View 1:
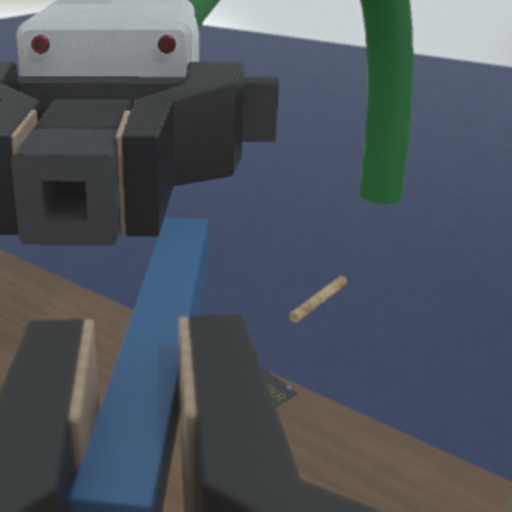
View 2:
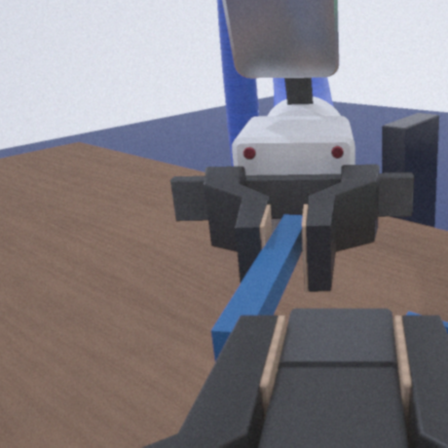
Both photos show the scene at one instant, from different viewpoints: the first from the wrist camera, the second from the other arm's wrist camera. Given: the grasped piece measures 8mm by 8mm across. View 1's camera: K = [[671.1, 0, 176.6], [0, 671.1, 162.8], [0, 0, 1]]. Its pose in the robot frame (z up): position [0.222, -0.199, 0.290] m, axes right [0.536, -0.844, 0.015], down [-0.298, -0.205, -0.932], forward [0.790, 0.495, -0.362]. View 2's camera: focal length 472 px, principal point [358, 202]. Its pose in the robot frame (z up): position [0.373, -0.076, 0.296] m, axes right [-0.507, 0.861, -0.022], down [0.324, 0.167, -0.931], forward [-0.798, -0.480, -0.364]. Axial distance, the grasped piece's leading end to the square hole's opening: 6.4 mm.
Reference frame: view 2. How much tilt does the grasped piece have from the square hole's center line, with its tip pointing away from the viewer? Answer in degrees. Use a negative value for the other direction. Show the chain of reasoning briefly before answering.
Tip at [231, 347]
50 mm back along its center line: [287, 243]
If it were straight, that would be at [271, 243]
The difference has a component of 3.8 px toward the viewer
At about 2.89 px/mm, that's 3.8 / 2.89 = 1.3 mm
Its tail end leans asin(1.3 / 50) = 1° that way, so its tip points away from the viewer
Answer: 1
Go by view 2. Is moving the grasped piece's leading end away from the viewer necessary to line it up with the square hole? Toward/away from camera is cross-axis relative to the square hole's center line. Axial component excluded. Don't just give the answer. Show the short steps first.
View 2: tip at [231, 347], square hole at [341, 350]
View 1: tip at [186, 237], square hole at [65, 201]
Let g be the gap along the axis, d the offset away from view 2's camera, and s the offset to the right in view 2
s ≈ -21.9 mm
In view 2 it looks -0.4 mm out along the axis: 0.62 g - 0.77 d - 0.14 s = -0.4
In view 1 it looks -2.7 mm out along the axis: 0.46 g + 0.69 d + 0.56 s = -2.7
Solving: g = 6.4 mm, d = 9.6 mm
Answer: No
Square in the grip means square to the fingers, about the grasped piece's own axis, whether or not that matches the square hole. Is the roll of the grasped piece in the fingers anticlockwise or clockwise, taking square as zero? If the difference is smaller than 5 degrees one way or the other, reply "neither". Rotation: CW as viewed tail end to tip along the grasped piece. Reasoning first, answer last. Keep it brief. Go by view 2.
Across its tip, its midline runs from [212, 346] to [249, 349]
Square in the fingers, that would run from [212, 346] to [249, 349]
So it's rolled about 0°
Answer: neither
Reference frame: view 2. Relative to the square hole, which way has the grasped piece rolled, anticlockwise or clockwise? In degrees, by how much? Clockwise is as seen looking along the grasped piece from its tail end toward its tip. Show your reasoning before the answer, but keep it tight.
Across its tip, its midline runs from [212, 346] to [249, 349]
Matched to the square hole, that would run from [212, 346] to [249, 348]
So it's rolled about 0°
Answer: 0 degrees
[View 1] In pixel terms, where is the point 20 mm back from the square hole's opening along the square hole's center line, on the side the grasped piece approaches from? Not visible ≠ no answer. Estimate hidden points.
[42, 251]
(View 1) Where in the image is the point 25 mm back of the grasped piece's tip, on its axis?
[167, 314]
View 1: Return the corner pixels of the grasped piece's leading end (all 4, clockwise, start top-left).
[165, 217], [208, 219], [208, 258], [165, 255]
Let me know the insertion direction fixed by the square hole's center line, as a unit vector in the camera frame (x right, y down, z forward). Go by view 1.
[0.03, -0.37, 0.93]
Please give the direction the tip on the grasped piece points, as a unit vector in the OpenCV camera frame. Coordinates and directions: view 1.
[0.13, -0.36, 0.92]
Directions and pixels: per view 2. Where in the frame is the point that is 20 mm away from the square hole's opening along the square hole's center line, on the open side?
[344, 294]
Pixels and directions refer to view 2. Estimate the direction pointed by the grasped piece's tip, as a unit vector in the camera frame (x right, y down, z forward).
[-0.10, 0.36, -0.93]
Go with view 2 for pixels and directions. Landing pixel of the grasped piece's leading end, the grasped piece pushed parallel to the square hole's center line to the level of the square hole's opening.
[223, 368]
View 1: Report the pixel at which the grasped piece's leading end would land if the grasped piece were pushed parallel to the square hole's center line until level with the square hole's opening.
[187, 222]
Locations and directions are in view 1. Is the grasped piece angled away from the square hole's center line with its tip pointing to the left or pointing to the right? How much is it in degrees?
6 degrees right
